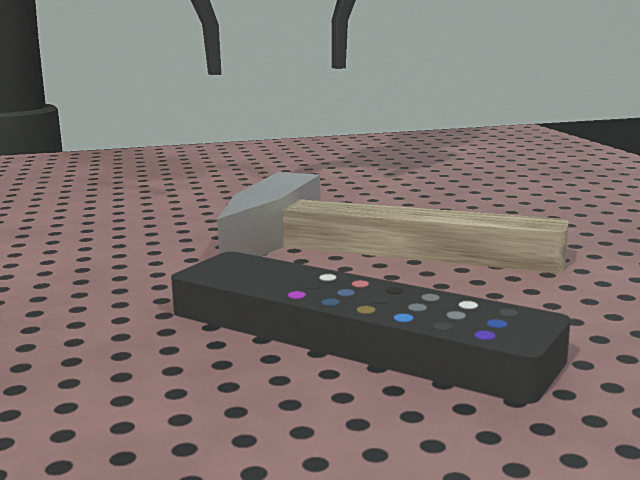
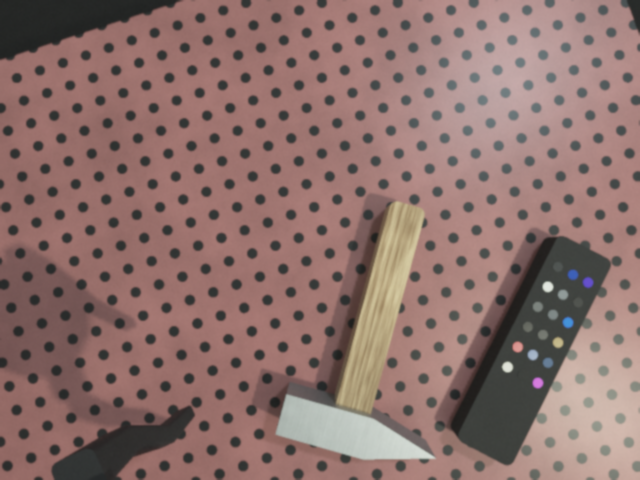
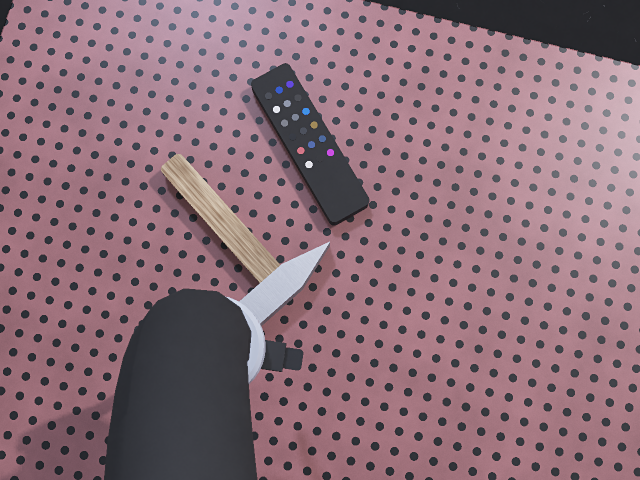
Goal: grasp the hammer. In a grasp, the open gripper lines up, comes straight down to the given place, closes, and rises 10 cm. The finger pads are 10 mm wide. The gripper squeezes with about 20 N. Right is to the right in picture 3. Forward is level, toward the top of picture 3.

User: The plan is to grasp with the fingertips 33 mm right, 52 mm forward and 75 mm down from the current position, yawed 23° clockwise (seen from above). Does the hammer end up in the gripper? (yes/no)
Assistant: yes
